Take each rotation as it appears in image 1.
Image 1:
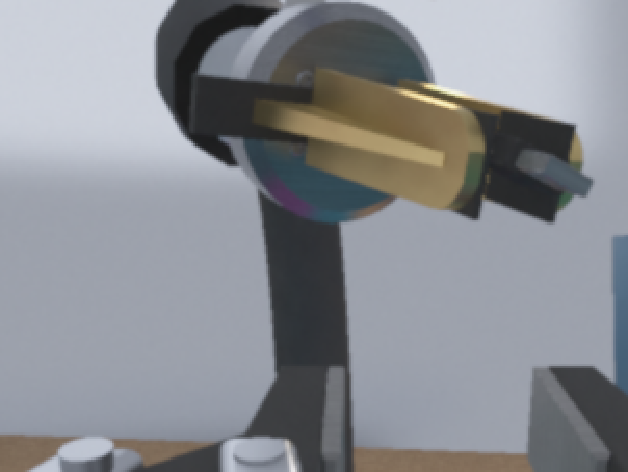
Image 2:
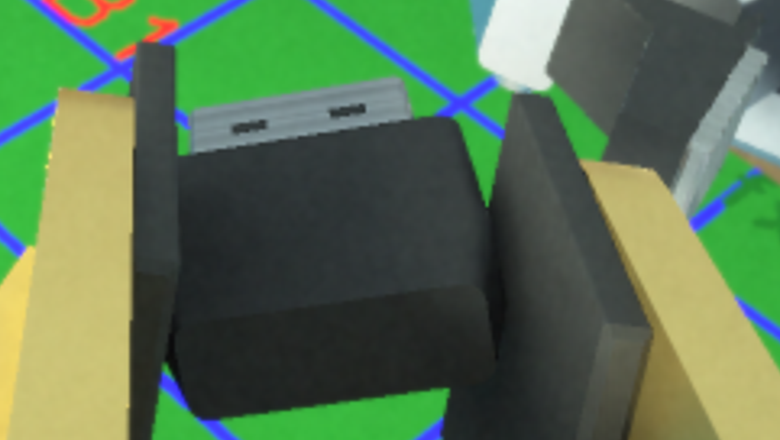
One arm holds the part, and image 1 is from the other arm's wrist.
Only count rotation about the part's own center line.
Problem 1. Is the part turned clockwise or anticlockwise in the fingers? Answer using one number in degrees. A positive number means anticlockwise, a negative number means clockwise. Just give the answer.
-19
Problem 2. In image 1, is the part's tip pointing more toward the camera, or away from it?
Toward
